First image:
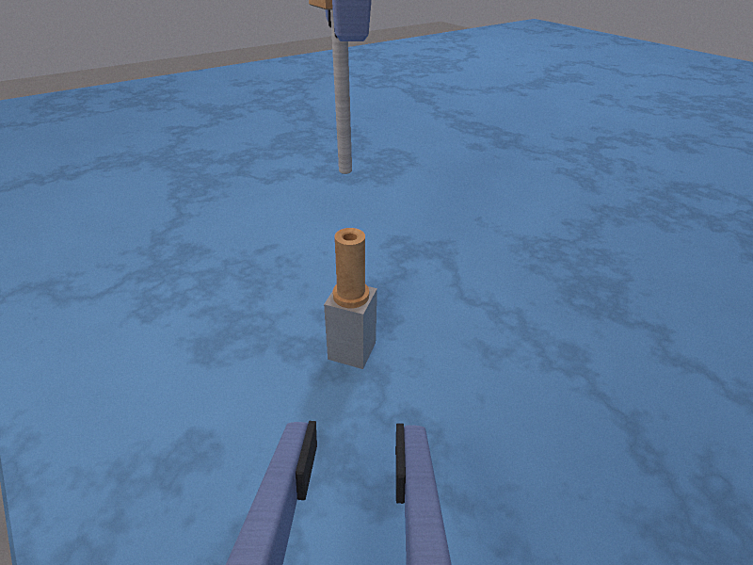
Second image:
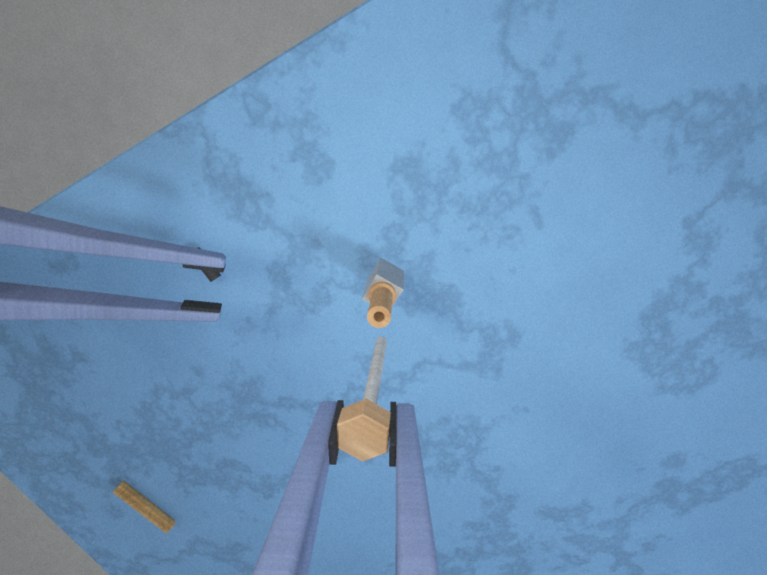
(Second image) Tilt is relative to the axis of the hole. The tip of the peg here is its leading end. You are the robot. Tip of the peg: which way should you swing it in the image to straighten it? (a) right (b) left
b
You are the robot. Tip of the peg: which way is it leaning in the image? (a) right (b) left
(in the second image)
a
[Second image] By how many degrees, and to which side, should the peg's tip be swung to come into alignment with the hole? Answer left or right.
2 degrees, left
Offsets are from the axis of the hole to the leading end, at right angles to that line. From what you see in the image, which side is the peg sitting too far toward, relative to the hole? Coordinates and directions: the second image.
The right
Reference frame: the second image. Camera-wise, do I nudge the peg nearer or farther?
farther
